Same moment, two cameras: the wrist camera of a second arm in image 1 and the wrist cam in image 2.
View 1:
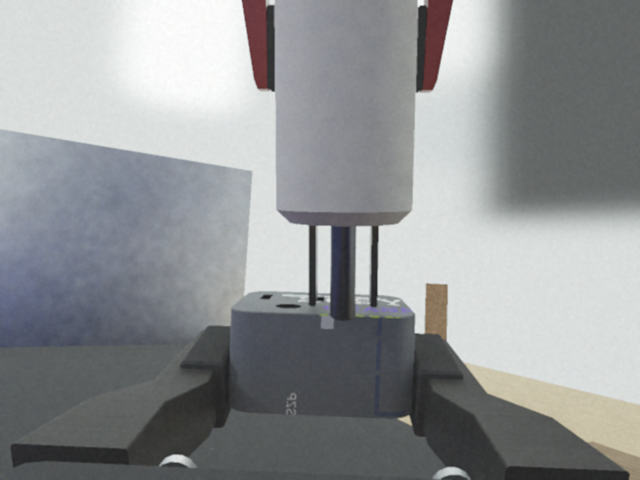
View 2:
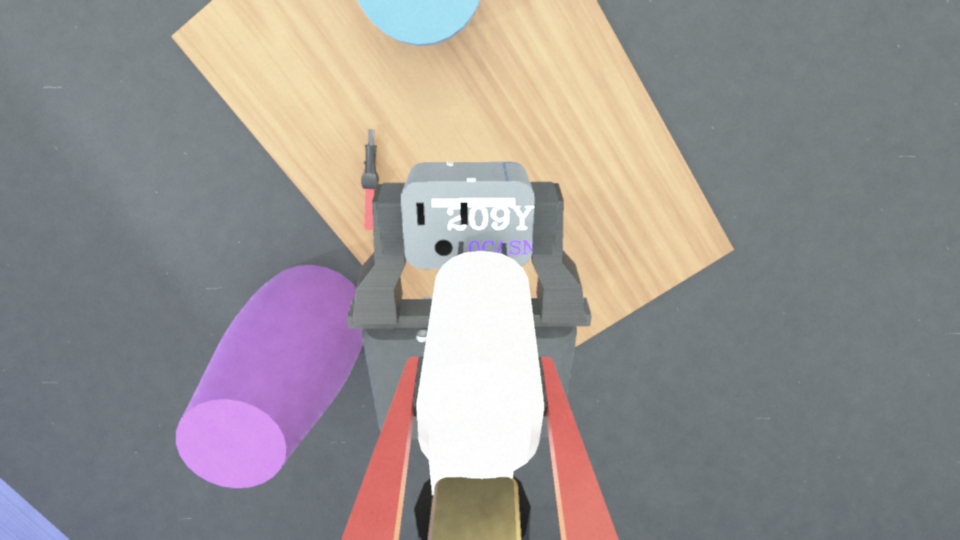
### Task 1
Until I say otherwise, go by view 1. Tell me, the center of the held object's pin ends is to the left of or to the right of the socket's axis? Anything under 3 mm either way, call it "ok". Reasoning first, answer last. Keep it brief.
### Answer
Tip at (342, 309), socket at (291, 301)
Gap along the axis ≈ 0.7 mm
Pushed straight in, it lands at (342, 313)
Its miss has a component of 51.9 px right
Scale that way ≈ 4.65 px/mm
Offset = 51.9 / 4.65 = 11.2 mm
Final answer: right

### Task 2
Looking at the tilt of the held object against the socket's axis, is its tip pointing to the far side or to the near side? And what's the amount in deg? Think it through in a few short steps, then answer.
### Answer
Tip at (342, 309)
50 mm back along its center line: (345, 52)
If it were straight, that would be at (351, 59)
The difference has a component of 7.4 px to the near side
At about 1.96 px/mm, that's 7.4 / 1.96 = 3.8 mm
Its tail end leans asin(3.8 / 50) = 4° that way, so its tip points to the far side
Final answer: 4 degrees to the far side

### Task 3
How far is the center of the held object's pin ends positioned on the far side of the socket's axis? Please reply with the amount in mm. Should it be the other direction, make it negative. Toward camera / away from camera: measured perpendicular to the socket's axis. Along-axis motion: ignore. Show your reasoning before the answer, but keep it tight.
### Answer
View 1: tip at (342, 309), socket at (291, 301)
View 2: tip at (481, 265), socket at (443, 229)
Let g be the gap along the axis, d the offset away from view 1's camera, and s the offset to the right in view 1
s ≈ 11.2 mm
In view 1 it looks -1.5 mm out along the axis: 0.99 g + 0.17 d - 0.01 s = -1.5
In view 2 it looks 9.3 mm out along the axis: 0.39 g - 0.91 d - 0.16 s = 9.3
Solving: g = 0.6 mm, d = -11.9 mm
Final answer: -11.9
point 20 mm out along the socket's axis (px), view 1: (293, 213)
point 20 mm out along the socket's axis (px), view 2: (439, 259)
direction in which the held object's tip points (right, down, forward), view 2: [0.01, -0.53, 0.85]
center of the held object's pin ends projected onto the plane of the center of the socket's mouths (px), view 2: (481, 264)
